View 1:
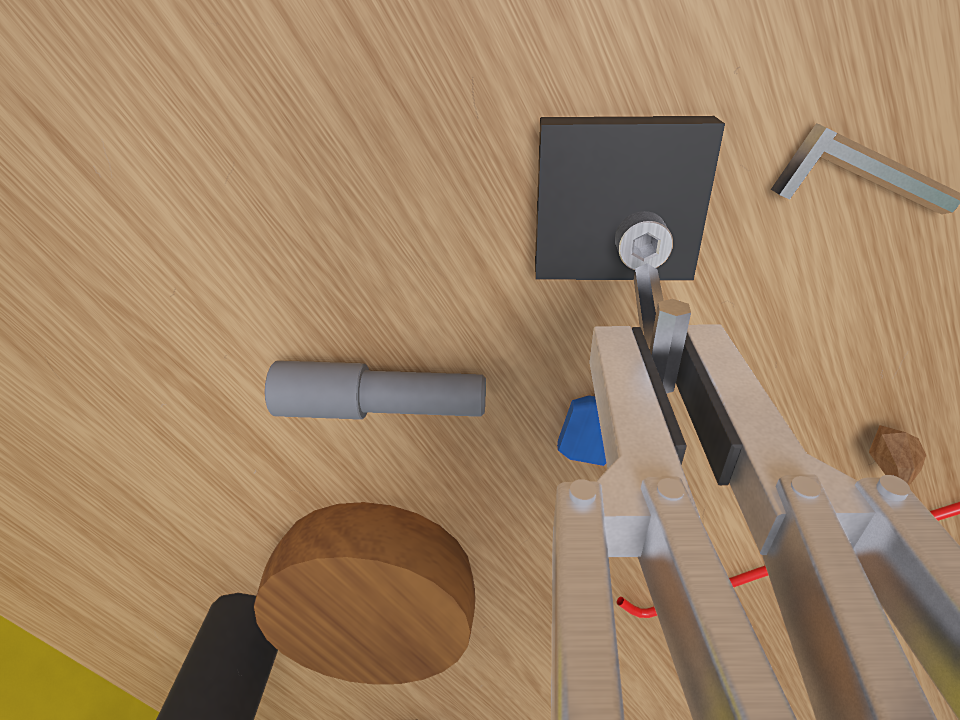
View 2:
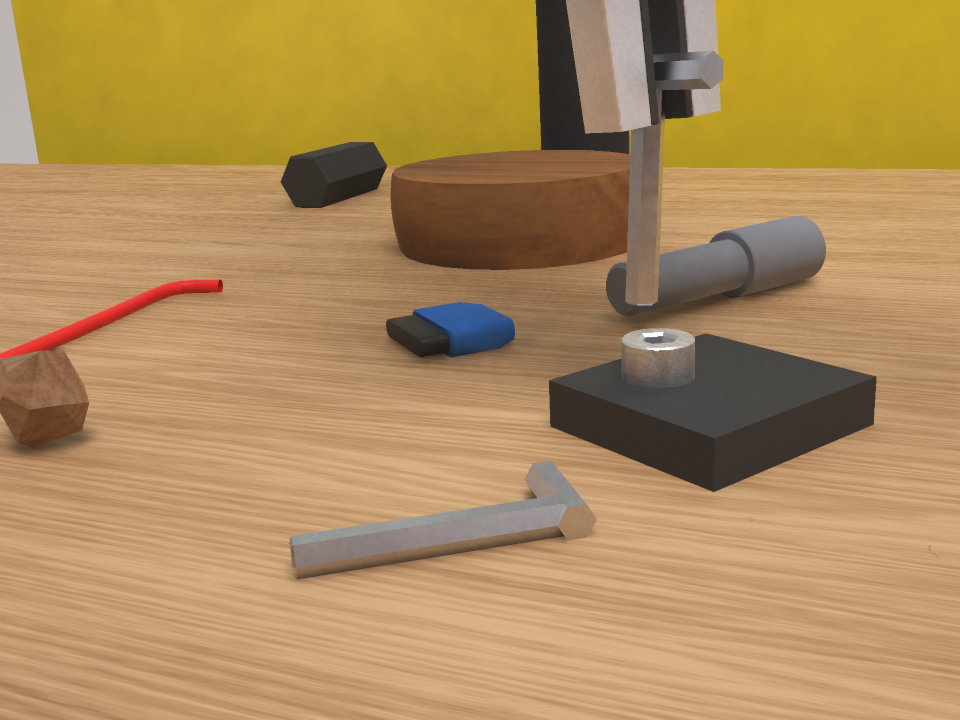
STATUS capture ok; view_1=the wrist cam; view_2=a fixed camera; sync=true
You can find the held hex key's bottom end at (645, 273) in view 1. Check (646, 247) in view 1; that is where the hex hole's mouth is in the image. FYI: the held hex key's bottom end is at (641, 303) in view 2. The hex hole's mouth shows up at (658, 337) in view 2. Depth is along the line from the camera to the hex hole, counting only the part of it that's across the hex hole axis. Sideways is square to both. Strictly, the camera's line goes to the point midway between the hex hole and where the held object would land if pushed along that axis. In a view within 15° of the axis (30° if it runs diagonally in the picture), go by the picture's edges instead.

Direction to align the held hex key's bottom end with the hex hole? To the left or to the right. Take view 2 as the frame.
right
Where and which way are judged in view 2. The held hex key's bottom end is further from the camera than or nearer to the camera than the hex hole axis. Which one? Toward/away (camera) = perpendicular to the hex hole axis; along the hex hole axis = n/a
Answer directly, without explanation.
further
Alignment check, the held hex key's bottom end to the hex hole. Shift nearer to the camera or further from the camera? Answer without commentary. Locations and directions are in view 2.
nearer
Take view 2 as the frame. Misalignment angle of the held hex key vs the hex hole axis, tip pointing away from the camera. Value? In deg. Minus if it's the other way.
-6
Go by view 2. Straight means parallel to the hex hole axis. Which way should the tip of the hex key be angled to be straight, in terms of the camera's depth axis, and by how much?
Away from the camera, 6°
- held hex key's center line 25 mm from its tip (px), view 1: (652, 315)
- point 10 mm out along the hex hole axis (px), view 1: (652, 260)
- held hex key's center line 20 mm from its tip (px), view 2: (644, 217)
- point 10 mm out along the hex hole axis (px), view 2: (657, 295)
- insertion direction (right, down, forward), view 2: [0.05, 0.95, 0.30]
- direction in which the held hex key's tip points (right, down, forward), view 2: [-0.01, 0.98, 0.21]
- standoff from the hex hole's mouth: 7.0 mm
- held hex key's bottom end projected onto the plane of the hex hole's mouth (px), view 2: (641, 332)
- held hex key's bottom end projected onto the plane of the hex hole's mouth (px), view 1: (641, 264)
